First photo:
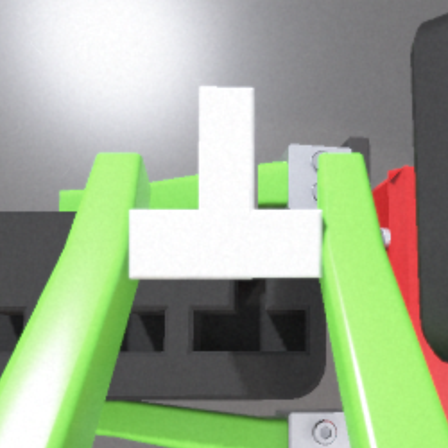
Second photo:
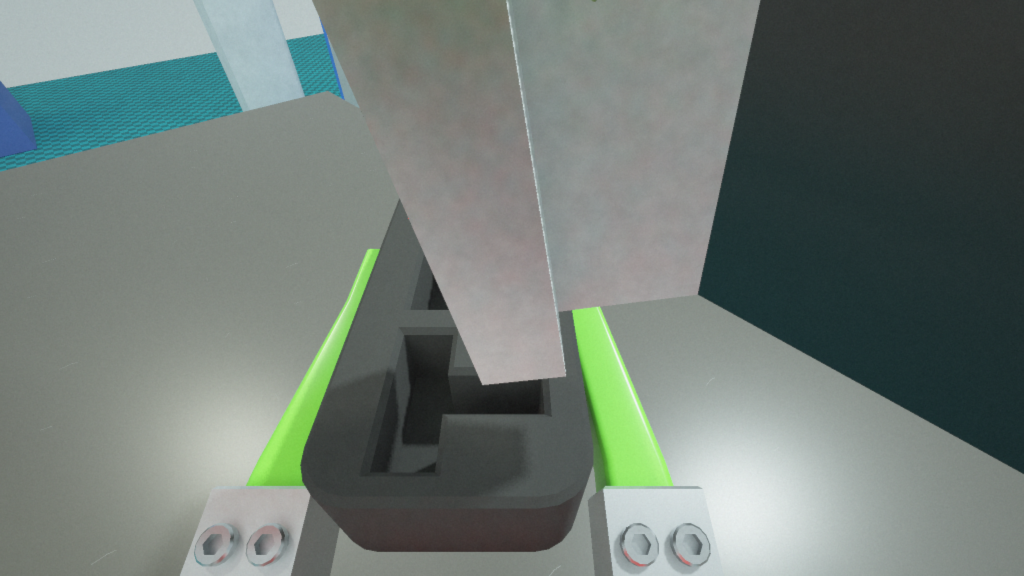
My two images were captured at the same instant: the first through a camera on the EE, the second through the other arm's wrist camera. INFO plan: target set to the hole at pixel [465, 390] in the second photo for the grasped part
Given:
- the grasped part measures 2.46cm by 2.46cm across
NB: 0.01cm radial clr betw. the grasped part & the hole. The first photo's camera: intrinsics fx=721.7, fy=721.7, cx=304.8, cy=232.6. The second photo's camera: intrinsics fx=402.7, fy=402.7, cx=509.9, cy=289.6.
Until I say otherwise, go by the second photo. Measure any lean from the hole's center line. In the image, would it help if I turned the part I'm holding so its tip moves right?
No
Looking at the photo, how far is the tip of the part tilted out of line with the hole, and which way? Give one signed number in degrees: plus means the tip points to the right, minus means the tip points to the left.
10°
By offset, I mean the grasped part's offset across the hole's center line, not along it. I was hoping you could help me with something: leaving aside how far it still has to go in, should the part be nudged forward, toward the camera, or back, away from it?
forward
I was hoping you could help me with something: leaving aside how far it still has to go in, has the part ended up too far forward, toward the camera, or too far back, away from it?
back
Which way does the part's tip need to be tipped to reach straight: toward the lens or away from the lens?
Toward the lens, by 3°.
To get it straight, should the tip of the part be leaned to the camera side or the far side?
Lean it 3° to the camera side.
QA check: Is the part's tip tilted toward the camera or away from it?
The tip is tilted 3° away from the camera.
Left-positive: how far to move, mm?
16.3 mm
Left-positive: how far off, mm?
-16.3 mm
